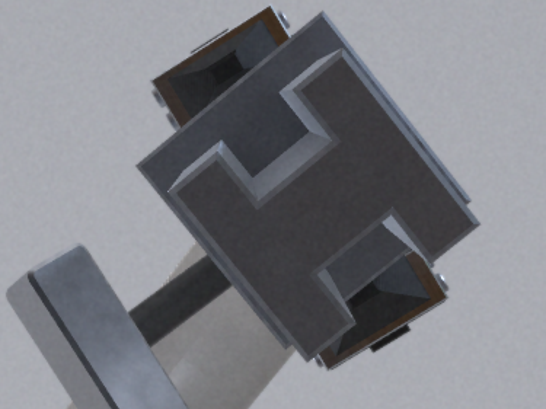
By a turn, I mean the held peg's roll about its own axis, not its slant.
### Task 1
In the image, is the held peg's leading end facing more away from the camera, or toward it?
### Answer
Toward
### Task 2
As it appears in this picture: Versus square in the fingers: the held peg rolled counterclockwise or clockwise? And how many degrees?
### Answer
Counterclockwise, 7 degrees
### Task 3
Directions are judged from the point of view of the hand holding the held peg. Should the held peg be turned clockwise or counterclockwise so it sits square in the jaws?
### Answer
Counterclockwise
